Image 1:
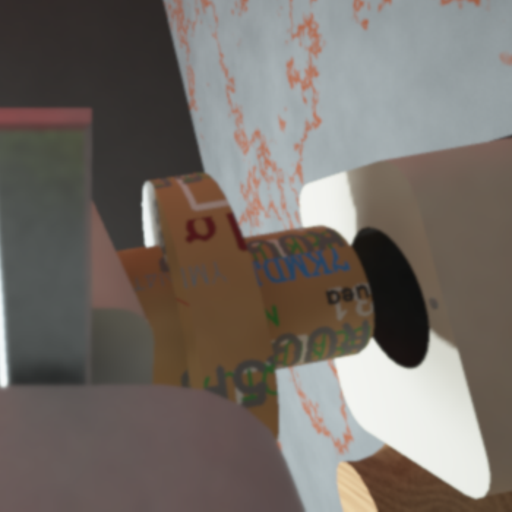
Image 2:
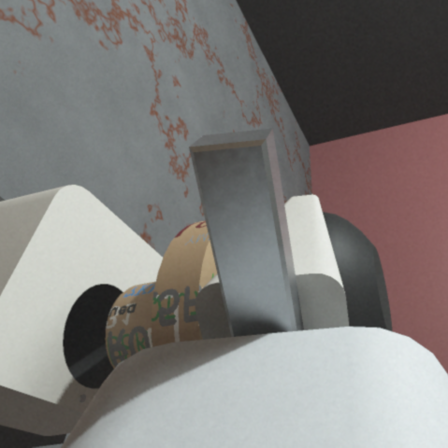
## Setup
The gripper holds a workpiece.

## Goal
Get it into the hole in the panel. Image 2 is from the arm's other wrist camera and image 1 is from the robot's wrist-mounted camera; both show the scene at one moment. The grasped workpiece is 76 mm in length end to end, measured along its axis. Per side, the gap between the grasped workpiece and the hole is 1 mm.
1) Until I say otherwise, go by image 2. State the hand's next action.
Move the workpiece 1.0 mm up in the image and 3.2 mm towards the camera. Then slide it straight in.
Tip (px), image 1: [339, 287]
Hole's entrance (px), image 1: [384, 296]
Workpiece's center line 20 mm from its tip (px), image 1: [247, 303]
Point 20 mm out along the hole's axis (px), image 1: [291, 313]
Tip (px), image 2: [136, 331]
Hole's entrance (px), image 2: [103, 333]
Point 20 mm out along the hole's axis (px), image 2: [164, 323]
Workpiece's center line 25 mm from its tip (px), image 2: [213, 318]
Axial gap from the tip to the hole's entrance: 8.6 mm
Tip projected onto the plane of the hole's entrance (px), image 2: [111, 335]
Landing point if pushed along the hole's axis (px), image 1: [379, 280]
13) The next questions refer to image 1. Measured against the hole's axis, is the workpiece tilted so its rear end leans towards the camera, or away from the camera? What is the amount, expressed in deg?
0 degrees
